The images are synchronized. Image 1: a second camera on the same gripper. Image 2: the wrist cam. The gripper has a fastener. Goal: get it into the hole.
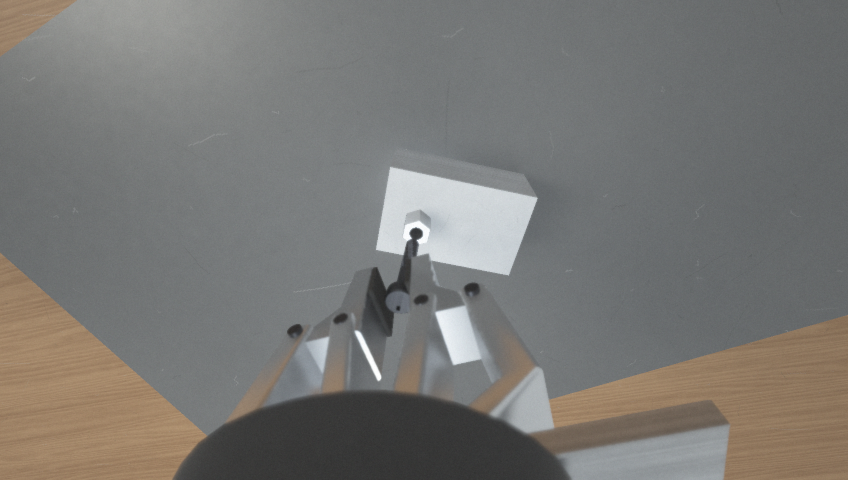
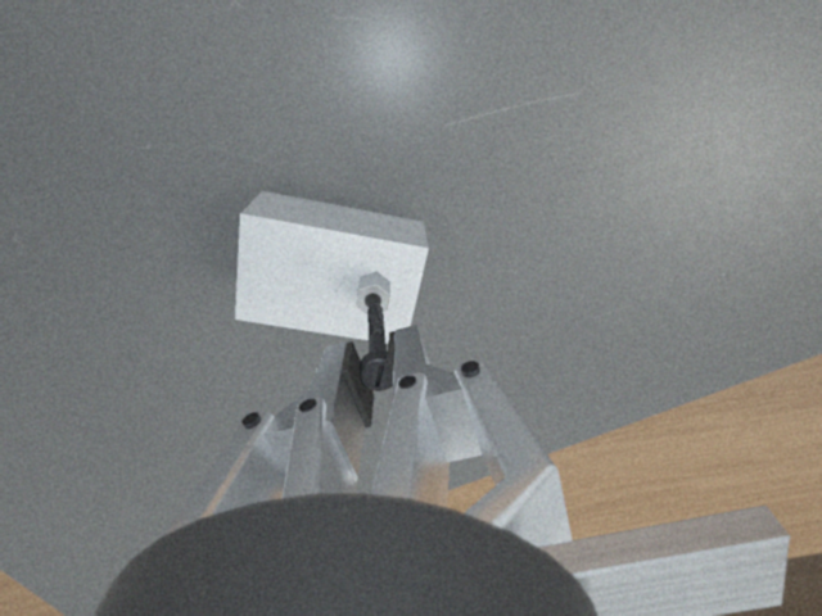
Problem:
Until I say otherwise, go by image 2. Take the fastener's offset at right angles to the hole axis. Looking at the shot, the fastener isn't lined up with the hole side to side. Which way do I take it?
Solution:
Left
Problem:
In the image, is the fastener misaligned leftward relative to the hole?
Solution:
No
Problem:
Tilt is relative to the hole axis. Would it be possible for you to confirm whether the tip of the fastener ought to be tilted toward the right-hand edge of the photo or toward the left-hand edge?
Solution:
It ought to be tilted toward the right-hand edge.
